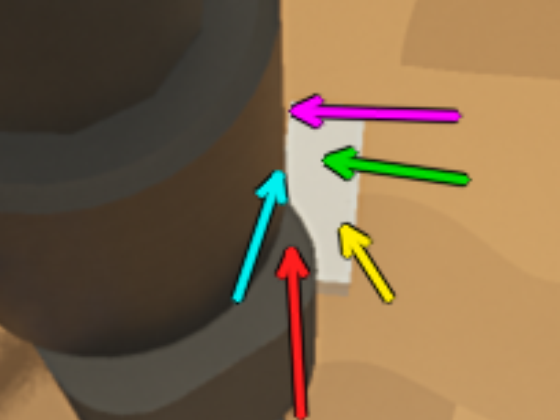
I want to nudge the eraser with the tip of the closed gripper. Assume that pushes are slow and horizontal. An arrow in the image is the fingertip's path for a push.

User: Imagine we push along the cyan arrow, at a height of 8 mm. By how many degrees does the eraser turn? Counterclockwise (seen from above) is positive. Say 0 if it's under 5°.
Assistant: 0
